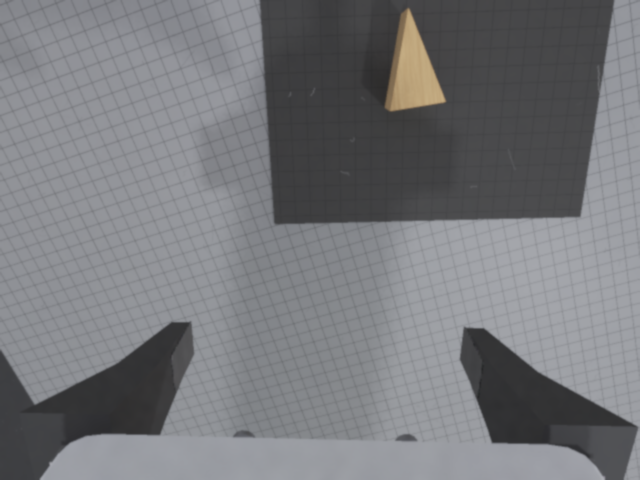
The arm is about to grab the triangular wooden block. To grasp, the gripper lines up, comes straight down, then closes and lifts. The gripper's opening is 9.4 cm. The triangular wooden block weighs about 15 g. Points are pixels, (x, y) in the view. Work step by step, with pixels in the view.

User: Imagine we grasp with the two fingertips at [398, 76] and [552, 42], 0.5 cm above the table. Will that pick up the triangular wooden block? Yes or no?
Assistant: Way in: a finger hits the triangular wooden block at [405, 88].
Answer: No
